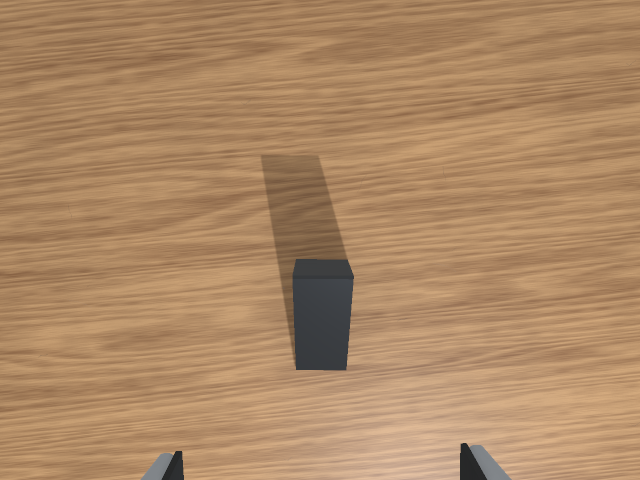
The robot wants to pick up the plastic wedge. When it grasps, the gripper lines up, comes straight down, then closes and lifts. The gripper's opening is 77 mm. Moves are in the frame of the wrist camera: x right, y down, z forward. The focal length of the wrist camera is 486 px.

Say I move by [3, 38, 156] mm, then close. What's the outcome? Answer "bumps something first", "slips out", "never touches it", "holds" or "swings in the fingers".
never touches it

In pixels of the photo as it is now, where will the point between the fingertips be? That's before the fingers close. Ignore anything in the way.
[326, 410]

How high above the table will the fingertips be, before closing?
28 mm
